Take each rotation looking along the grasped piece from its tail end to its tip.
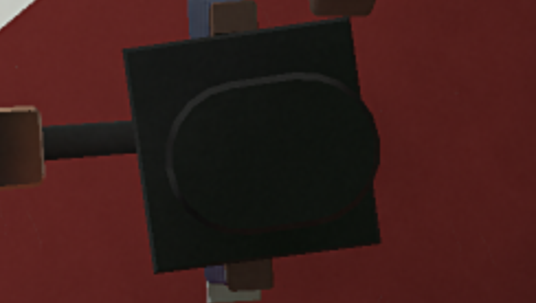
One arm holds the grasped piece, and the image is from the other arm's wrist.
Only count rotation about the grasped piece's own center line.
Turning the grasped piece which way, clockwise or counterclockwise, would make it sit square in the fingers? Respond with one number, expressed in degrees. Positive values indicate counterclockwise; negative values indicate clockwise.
4
